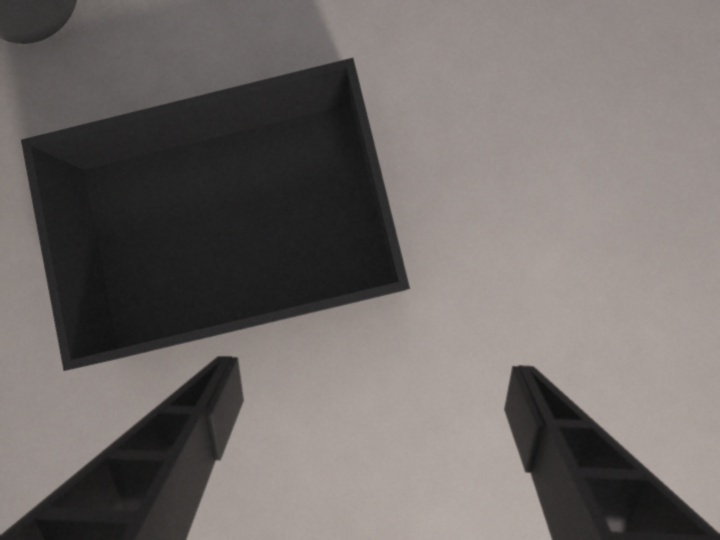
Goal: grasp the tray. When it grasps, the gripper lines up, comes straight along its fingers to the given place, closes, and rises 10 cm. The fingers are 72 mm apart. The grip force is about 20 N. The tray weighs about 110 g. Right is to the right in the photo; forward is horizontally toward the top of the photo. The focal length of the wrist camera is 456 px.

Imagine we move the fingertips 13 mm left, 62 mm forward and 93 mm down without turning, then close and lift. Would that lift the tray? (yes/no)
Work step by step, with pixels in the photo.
Open fingertips: (273, 216) and (422, 219)
Their height above the table: 19 mm
Way in: clear.
The fingers overlap it by 28 mm from their tips.
Width at the pads: 8 mm
Once gripped, the pads press on it head-on.
Weight: about 110 g
Center of mass: (229, 222)
The pads can hold that.
Answer: yes

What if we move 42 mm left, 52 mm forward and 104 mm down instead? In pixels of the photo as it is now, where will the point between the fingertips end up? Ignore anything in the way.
(290, 243)

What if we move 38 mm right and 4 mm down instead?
(510, 381)

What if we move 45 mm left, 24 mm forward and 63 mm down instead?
(265, 296)

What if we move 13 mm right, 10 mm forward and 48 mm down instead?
(409, 333)

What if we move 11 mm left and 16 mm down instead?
(337, 373)

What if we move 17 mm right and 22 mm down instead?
(426, 371)

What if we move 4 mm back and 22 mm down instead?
(373, 384)

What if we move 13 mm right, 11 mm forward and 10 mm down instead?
(417, 338)
